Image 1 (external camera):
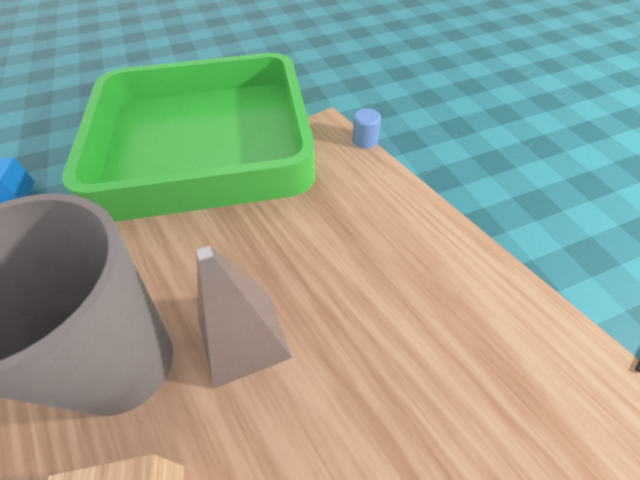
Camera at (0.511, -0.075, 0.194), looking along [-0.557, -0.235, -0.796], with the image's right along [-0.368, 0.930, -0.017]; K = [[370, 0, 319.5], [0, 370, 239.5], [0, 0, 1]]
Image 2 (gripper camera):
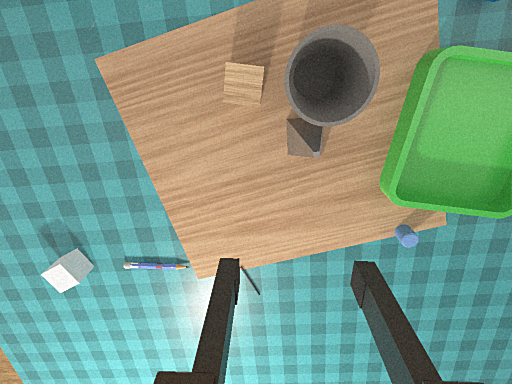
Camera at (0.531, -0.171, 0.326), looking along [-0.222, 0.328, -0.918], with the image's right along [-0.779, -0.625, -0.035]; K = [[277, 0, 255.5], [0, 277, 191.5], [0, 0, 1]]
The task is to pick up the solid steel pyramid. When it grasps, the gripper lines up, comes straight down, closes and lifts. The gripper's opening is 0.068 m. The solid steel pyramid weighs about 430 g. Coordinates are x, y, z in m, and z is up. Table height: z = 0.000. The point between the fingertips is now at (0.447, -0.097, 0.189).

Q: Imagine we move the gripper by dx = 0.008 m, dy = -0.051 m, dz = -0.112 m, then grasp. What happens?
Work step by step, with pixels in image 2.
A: Open fingertips: (277, 150) and (352, 151)
Their height above the table: 0.077 m
Way in: clear.
The fingers overlap it by 0.003 m from their tips.
Width at the pads: 0.006 m
Once gripped, the pads press on it about 15° from head-on.
Weight: about 430 g
Center of mass: (307, 140), 0.000 m horizontally from the middle of where it's gripped
The pads can hold that.
Answer: It's held firmly, and lifts cleanly.
